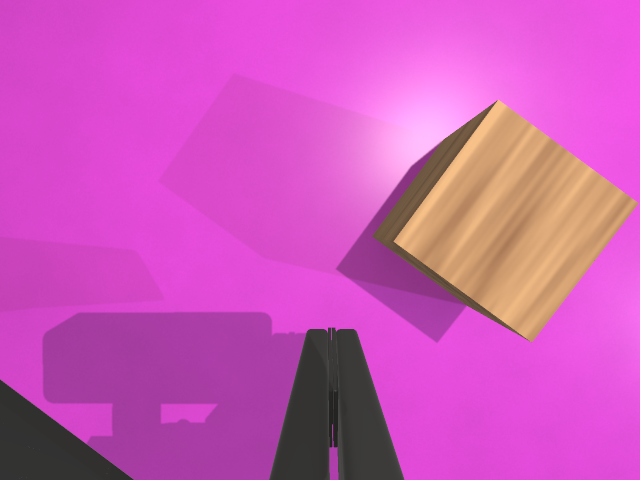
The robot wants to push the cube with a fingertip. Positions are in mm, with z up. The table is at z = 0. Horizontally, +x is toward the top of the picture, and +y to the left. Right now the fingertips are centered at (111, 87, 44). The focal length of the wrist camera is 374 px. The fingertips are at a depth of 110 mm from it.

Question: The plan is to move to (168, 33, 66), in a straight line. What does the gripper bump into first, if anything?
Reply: Nothing

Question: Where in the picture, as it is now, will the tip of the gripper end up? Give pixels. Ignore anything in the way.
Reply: (571, 137)

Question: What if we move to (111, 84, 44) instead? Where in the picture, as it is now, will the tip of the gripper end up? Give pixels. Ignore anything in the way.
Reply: (341, 353)

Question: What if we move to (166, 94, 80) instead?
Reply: (294, 133)
